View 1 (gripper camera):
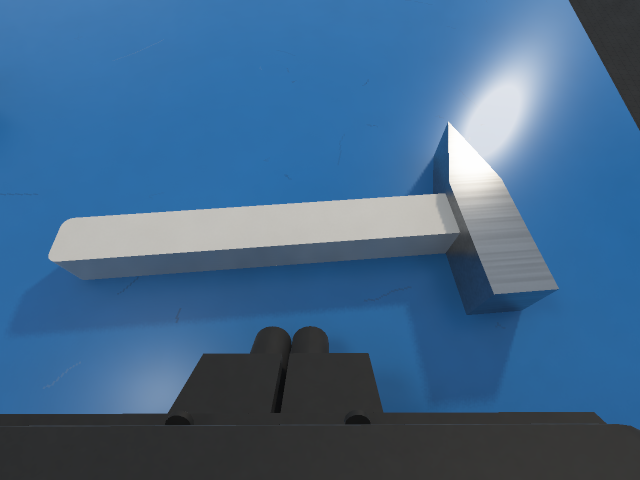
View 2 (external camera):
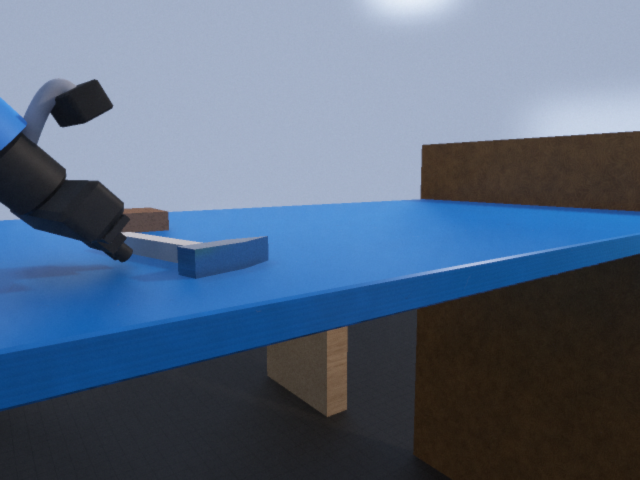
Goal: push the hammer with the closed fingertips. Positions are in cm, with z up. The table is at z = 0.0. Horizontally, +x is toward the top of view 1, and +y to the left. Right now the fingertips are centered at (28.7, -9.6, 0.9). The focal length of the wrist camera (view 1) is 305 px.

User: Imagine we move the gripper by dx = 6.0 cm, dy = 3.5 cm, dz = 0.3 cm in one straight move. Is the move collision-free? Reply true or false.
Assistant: false

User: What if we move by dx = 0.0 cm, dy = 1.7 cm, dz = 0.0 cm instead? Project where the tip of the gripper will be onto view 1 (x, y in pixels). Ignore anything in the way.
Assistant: (243, 342)

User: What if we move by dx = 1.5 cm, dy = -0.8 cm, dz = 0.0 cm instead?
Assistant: (314, 301)

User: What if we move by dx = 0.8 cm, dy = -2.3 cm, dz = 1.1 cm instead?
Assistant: (359, 310)
